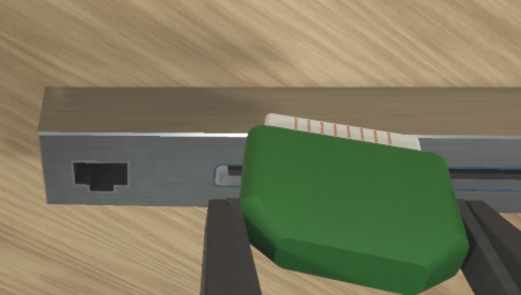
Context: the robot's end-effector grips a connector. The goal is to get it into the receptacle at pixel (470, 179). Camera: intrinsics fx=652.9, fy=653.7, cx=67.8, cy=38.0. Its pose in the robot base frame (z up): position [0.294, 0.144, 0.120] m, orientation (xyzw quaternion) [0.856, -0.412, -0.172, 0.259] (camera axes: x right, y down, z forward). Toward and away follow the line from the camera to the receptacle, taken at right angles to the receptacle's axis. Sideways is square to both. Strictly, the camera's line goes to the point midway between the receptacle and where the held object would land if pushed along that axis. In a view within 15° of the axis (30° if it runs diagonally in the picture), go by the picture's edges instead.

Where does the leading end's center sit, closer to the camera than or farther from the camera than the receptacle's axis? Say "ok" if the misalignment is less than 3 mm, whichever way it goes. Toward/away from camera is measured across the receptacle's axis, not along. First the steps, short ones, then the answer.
Leading end at (338, 135), receptacle at (470, 179)
Gap along the axis ≈ 7.4 mm
Pushed straight in, it lands at (328, 110)
Its miss has a component of 109.6 px closer to the camera
Scale that way ≈ 3.31 px/mm
Offset = 109.6 / 3.31 = 33.1 mm
Answer: Closer

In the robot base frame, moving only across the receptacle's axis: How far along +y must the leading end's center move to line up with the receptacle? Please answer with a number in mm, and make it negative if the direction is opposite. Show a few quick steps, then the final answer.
Move right ≈ 19.6 mm, along [0.93, -0.36, 0.00]
Move farther from the camera ≈ 33.1 mm, along [-0.36, -0.93, 0.00]
y: 19.6 × -0.36 + 33.1 × -0.93 = -37.8 mm
Answer: -37.8

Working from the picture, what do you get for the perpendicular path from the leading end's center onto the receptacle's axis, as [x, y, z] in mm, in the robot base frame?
[6.6, -37.9, 0.0]

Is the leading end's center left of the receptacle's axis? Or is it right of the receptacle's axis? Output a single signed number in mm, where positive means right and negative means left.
-19.6

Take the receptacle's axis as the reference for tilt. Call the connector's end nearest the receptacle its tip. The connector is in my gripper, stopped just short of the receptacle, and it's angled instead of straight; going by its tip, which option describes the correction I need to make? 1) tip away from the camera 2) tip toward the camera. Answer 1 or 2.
2

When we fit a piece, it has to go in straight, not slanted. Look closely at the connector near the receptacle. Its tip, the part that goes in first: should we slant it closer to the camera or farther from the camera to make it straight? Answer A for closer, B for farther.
A

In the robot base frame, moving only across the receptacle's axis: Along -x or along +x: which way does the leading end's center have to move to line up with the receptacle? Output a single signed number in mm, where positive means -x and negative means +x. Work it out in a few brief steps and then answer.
Move right ≈ 19.6 mm, along [0.93, -0.36, 0.00]
Move farther from the camera ≈ 33.1 mm, along [-0.36, -0.93, 0.00]
x: 19.6 × 0.93 + 33.1 × -0.36 = 6.3 mm
Answer: -6.3

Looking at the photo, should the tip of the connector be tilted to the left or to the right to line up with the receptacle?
To the left.

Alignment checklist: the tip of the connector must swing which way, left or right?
left

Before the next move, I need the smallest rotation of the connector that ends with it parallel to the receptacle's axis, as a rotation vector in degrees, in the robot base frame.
[11, 5, 0]

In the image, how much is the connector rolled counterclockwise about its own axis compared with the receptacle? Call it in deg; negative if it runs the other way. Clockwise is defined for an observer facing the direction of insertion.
-2

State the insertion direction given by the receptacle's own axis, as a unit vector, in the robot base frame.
[0.00, 0.00, -1.00]
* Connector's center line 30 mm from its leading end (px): (347, 256)
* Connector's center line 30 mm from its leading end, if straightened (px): (385, 268)
